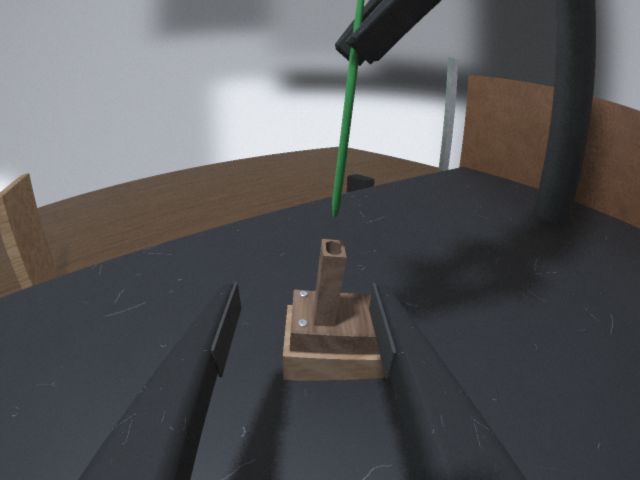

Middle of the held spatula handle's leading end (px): (334, 214)
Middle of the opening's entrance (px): (333, 247)
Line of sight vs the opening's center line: 63°
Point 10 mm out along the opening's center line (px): (336, 226)
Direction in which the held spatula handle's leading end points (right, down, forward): [-0.10, 0.89, 0.44]

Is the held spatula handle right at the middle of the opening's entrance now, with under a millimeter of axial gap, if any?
No
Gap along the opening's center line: 14.8 mm
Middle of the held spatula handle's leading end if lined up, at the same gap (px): (338, 215)
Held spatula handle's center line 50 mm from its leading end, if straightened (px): (350, 90)
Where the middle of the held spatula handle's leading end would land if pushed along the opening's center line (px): (330, 246)

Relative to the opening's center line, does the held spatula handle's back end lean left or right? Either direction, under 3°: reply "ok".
ok

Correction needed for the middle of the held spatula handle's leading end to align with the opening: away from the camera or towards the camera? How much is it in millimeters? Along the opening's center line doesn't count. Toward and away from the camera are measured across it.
Towards, 0.4 mm

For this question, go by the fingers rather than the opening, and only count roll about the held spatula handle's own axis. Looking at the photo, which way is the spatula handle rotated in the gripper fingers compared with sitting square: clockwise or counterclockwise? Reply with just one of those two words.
clockwise

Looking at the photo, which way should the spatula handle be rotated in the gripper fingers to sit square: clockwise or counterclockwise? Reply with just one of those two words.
counterclockwise

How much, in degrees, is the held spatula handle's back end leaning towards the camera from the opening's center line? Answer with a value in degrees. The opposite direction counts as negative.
0
